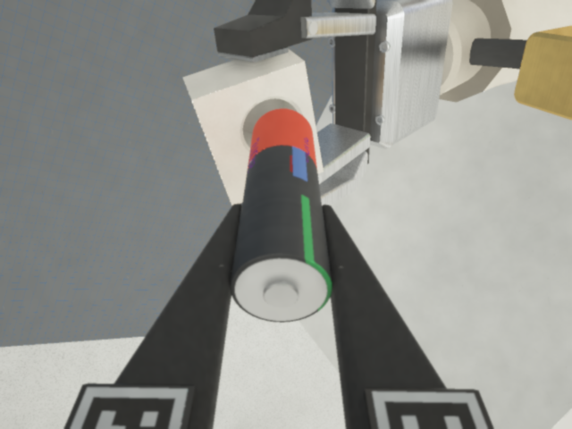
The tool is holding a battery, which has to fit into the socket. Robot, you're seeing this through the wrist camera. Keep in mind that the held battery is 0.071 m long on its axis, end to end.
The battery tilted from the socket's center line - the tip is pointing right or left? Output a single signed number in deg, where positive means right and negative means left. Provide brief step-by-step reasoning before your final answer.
Tip at (282, 137)
50 mm back along its center line: (281, 229)
If it were straight, that would be at (345, 221)
The difference has a component of 61.2 px left
At about 3.83 px/mm, that's 61.2 / 3.83 = 16.0 mm
Its back end leans asin(16.0 / 50) = 19° that way, so its tip points right
=> 19

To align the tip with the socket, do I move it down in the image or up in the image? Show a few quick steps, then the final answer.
Tip at (282, 137), socket at (272, 129)
Gap along the axis ≈ 11.9 mm
Pushed straight in, it lands at (272, 123)
Its miss has a component of 5.8 px up in the image
Scale that way ≈ 2.53 px/mm
Offset = 5.8 / 2.53 = 2.3 mm
=> down

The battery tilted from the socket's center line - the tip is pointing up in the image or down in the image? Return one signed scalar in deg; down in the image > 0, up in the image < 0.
-1
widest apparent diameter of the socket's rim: 60 px
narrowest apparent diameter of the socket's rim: 53 px
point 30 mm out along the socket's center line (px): (301, 168)
